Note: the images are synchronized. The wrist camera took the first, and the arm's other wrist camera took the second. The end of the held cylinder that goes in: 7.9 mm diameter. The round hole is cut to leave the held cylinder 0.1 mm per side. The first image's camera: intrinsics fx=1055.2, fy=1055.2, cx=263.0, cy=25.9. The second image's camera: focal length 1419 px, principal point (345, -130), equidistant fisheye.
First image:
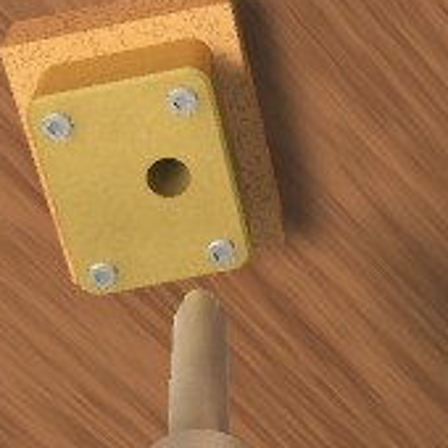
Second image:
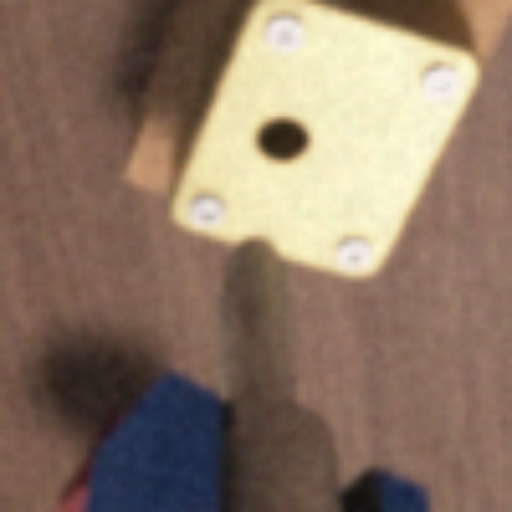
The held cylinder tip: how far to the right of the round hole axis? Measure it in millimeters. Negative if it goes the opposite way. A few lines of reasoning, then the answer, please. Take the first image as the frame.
Tip at (200, 302), round hole at (168, 177)
Gap along the axis ≈ 33.3 mm
Pushed straight in, it lands at (204, 194)
Its miss has a component of 37.2 px right
Scale that way ≈ 5.49 px/mm
Offset = 37.2 / 5.49 = 6.8 mm
So: 6.8
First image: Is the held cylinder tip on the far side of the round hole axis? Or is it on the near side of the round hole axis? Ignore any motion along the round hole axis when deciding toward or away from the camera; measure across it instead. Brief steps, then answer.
The first image: tip at (200, 302), round hole at (168, 177)
The second image: tip at (256, 251), round hole at (283, 140)
Let g be the gap along the axis, d the offset away from the first image's camera, and s the offset to the right in the first image
s ≈ 6.8 mm
In the first image it looks 18.3 mm out along the axis: 0.48 g + 0.88 d - 0.03 s = 18.3
In the second image it looks 13.2 mm out along the axis: 0.56 g - 0.65 d - 0.52 s = 13.2
Solving: g = 33.2 mm, d = 2.9 mm
So: Far side
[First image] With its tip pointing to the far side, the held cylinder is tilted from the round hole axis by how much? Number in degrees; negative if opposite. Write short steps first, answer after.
If it were straight, the held cylinder would be seen about 35° from end-on
It's seen about 38° from end-on
Its back end leans 38 - 35 = 3° to the far side, so its tip points to the near side
So: -3
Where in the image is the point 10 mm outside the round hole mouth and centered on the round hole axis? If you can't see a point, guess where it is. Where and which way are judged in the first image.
(165, 205)
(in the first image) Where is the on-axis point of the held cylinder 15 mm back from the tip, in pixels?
(199, 369)
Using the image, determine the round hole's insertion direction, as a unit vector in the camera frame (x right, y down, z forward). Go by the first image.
[-0.03, -0.35, 0.94]
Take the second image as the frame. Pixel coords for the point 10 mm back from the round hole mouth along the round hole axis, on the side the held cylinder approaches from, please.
(284, 181)
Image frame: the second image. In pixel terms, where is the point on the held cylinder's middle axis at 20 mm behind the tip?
(257, 359)
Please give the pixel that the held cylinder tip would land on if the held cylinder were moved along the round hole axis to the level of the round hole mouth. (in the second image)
(256, 101)
